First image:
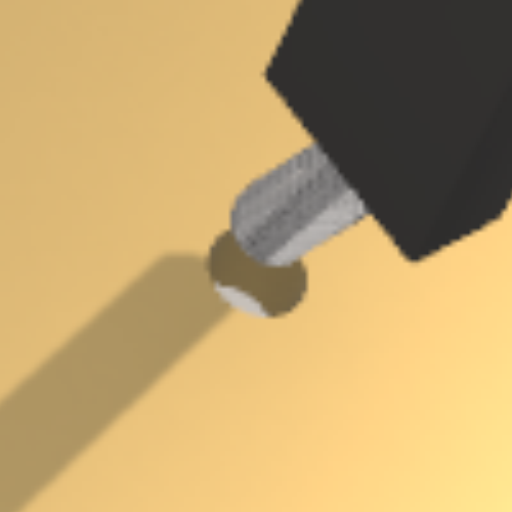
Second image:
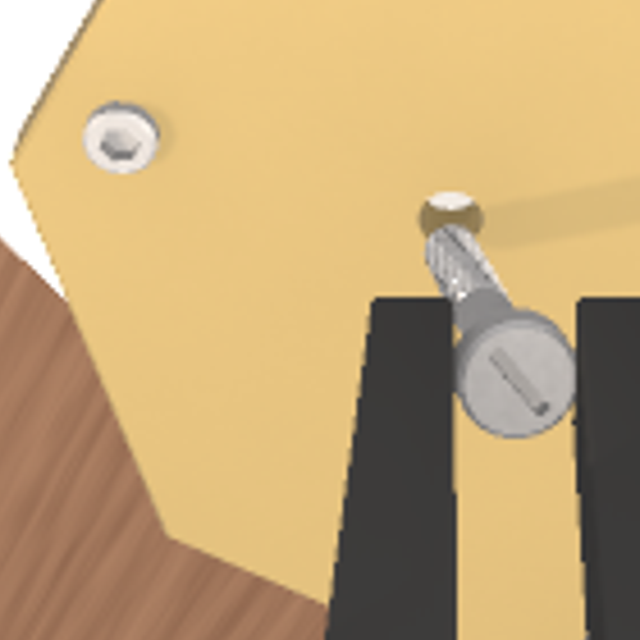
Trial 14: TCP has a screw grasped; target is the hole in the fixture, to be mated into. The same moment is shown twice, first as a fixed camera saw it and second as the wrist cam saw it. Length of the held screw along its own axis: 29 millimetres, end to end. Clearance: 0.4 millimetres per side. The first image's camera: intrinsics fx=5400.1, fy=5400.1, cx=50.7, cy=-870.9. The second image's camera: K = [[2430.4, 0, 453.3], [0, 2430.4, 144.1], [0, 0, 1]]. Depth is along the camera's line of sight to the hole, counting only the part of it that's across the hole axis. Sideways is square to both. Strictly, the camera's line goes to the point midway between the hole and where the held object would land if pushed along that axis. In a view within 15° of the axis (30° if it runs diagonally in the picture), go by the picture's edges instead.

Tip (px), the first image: (269, 223)
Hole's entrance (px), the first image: (257, 271)
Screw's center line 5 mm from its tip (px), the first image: (310, 198)
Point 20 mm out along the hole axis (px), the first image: (398, 19)
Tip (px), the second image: (450, 250)
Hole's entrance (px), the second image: (450, 219)
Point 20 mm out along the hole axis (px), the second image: (450, 387)
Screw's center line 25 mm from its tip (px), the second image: (509, 361)
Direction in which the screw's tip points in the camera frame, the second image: [-0.15, -0.23, 0.96]
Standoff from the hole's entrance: 3.1 mm
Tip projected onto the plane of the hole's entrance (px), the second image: (450, 227)
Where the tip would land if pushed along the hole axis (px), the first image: (249, 260)
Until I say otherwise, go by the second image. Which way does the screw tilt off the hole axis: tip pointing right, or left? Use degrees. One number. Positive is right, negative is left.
-8
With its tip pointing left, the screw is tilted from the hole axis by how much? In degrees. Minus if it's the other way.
8
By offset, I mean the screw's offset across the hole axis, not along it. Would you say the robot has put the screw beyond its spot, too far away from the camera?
Yes
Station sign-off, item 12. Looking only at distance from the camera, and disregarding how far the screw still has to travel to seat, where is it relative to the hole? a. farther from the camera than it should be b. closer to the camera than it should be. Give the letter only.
a
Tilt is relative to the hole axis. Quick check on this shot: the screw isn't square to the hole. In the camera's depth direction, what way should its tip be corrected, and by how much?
Toward the camera, 18°
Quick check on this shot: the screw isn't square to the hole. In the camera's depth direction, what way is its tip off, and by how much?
Away from the camera, 18°
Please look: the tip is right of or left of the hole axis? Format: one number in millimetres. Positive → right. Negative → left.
0.0
